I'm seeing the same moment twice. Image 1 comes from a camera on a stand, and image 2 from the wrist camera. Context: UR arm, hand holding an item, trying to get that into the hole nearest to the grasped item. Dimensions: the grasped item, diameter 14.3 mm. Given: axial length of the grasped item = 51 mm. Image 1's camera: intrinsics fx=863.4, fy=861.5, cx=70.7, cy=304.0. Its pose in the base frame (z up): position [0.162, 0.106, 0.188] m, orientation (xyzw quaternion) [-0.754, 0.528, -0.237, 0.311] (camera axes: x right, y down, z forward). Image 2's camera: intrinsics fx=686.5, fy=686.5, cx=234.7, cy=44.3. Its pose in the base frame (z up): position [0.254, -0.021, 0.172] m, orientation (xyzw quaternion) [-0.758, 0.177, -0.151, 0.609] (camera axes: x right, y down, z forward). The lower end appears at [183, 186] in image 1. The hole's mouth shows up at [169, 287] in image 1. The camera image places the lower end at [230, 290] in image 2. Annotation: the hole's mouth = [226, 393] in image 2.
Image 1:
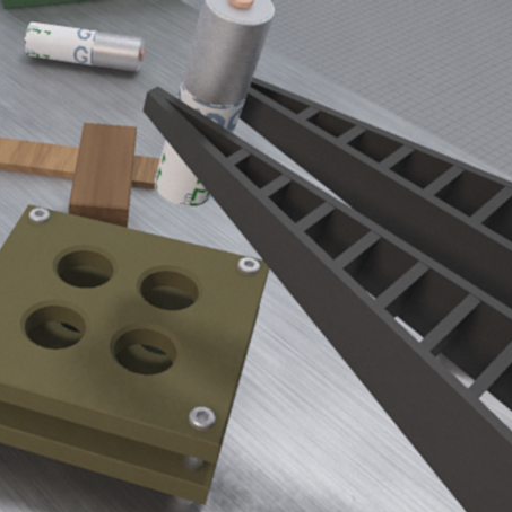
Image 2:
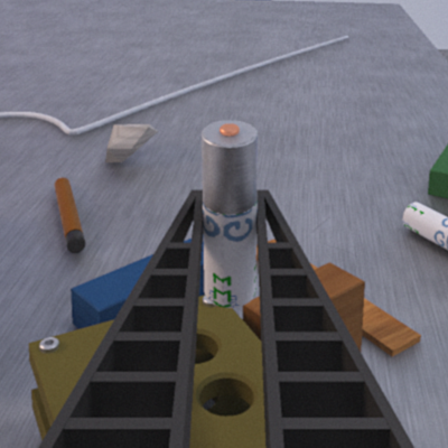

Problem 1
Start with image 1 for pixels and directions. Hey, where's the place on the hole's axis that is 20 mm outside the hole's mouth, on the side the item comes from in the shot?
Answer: [178, 229]

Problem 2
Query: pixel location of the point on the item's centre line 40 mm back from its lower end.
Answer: [227, 45]

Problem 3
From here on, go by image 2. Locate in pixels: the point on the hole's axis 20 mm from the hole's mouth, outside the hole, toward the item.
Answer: [227, 331]

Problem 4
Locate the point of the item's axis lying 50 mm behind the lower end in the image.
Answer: [229, 132]

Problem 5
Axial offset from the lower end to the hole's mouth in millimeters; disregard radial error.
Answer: 32.4 mm

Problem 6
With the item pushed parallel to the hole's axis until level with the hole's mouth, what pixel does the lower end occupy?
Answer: [228, 391]

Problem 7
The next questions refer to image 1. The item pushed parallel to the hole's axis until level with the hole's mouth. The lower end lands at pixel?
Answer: [169, 284]

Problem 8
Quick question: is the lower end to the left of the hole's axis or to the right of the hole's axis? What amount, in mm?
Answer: left, 0.3 mm

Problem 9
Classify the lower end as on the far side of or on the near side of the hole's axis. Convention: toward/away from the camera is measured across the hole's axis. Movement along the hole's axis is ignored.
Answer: far side

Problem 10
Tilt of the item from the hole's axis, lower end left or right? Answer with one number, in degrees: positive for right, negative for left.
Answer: -6.7

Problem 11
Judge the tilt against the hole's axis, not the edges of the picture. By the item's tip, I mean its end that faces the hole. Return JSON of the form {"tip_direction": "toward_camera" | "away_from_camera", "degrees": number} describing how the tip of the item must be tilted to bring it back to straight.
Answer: {"tip_direction": "toward_camera", "degrees": 5.8}

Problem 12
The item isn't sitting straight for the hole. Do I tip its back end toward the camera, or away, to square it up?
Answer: Away
